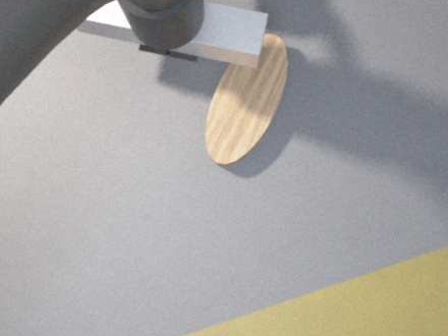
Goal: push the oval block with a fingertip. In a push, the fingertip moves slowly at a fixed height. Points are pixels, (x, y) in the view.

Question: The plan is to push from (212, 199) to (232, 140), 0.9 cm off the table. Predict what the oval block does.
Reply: It slides along with almost no turn.
